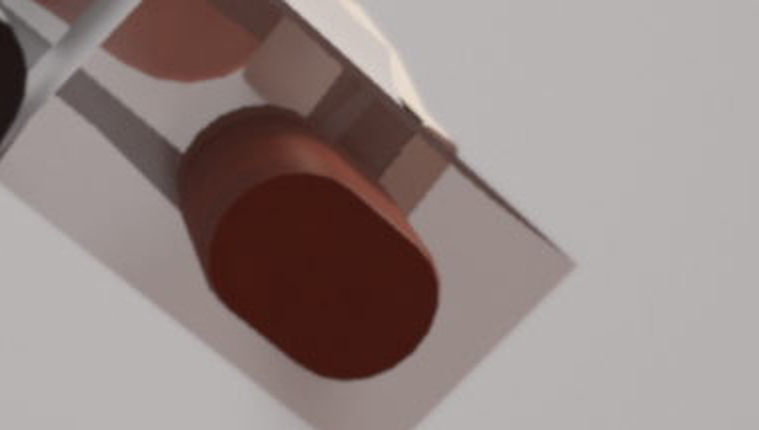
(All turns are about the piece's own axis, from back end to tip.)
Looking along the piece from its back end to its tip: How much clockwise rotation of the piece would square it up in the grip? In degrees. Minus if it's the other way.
5
